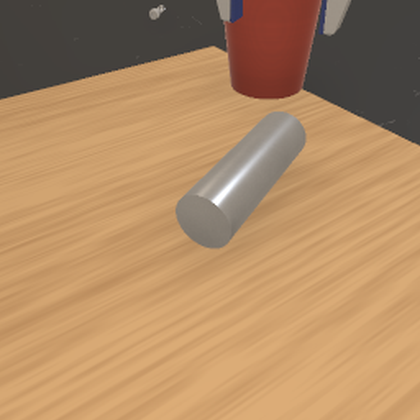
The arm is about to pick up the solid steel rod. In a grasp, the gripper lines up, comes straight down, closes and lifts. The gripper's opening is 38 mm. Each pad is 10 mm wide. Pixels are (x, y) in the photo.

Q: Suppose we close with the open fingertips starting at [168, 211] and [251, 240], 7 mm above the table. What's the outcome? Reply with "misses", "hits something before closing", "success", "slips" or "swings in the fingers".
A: success
